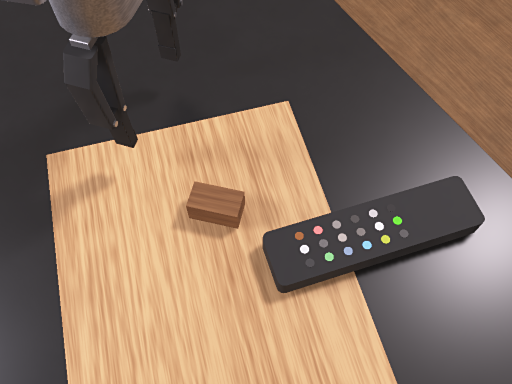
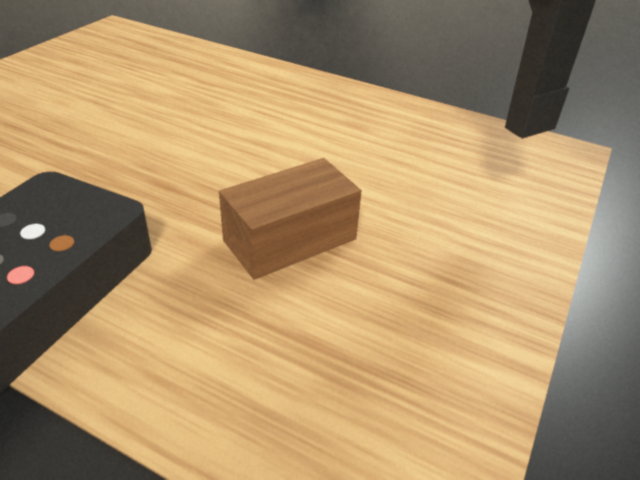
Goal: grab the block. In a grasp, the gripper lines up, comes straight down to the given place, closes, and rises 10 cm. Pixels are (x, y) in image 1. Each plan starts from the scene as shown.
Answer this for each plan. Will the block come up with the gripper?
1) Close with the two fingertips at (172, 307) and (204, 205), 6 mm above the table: No.
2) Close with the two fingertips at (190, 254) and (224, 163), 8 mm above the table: Yes.
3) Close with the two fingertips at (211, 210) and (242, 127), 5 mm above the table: No.
